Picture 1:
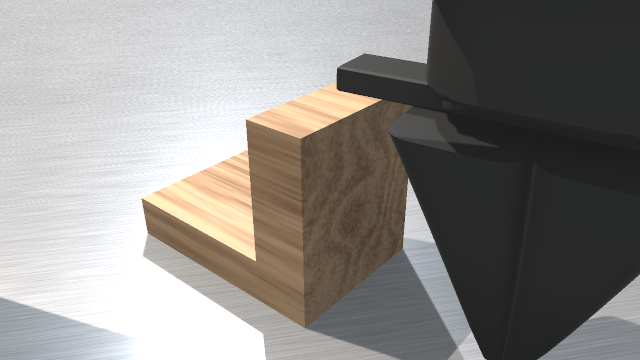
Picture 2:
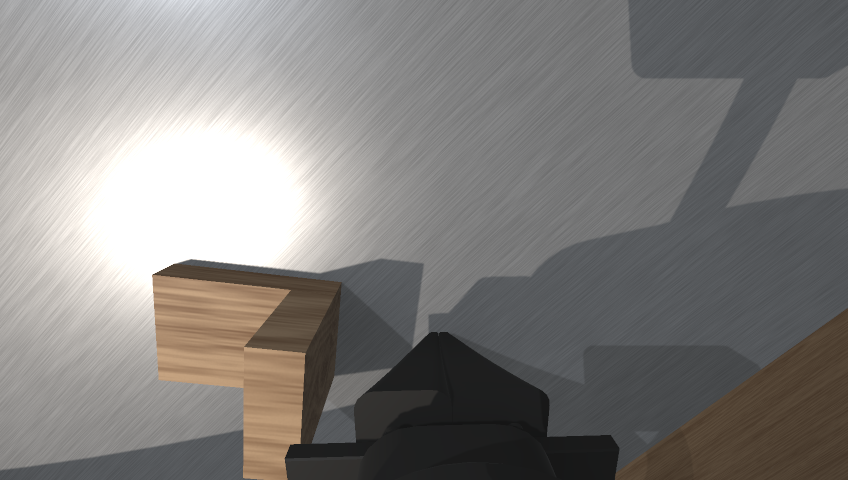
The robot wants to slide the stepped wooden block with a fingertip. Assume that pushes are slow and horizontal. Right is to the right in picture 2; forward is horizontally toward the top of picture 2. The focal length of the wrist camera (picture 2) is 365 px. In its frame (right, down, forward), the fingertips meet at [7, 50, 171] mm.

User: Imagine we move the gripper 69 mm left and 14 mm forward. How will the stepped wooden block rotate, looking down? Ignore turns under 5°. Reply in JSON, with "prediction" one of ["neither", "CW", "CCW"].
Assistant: {"prediction": "CCW"}

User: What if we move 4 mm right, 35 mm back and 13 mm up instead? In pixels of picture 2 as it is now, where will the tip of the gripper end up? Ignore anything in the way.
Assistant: [448, 428]
